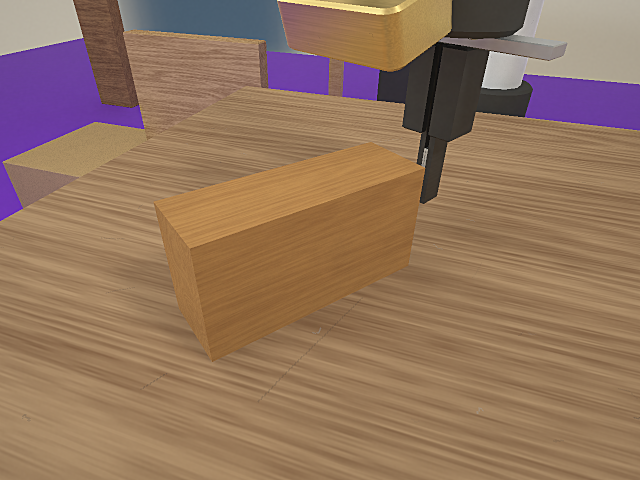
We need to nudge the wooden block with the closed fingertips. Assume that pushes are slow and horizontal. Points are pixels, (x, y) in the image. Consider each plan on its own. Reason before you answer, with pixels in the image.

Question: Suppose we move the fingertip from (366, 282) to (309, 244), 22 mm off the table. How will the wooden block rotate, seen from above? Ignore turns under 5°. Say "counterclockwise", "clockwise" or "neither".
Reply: Center of mass: (301, 238)
Looking along the push, its line passes 6 mm right of the center of mass.
Pushing on the right turns it counterclockwise.
Answer: counterclockwise

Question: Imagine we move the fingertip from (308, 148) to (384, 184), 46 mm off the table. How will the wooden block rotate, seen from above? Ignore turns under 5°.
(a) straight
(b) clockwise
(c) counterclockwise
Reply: Center of mass: (301, 238)
Looking along the push, its line passes 47 mm left of the center of mass.
Pushing on the left turns it clockwise.
Answer: b

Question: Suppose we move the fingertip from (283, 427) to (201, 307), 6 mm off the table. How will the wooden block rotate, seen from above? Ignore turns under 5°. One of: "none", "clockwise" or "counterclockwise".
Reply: Center of mass: (301, 238)
Looking along the push, its line passes 50 mm left of the center of mass.
Pushing on the left turns it clockwise.
Answer: clockwise
